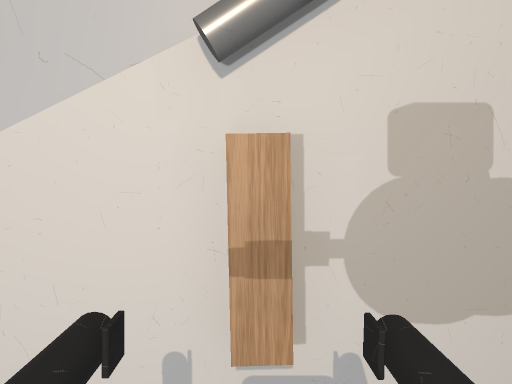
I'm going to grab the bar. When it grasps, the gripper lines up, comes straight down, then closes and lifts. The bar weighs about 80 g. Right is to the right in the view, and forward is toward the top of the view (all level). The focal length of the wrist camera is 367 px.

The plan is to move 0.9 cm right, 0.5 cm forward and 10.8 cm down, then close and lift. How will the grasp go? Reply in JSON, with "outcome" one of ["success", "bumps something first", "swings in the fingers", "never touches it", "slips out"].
{"outcome": "success"}

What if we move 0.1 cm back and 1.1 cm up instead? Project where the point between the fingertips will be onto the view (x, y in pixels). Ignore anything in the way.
(244, 353)

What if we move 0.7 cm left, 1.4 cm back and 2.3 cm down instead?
(228, 342)

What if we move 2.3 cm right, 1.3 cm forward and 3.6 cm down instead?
(298, 265)

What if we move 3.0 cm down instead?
(245, 300)

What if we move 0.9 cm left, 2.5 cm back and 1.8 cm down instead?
(222, 376)

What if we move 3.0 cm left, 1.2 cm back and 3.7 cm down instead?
(176, 322)
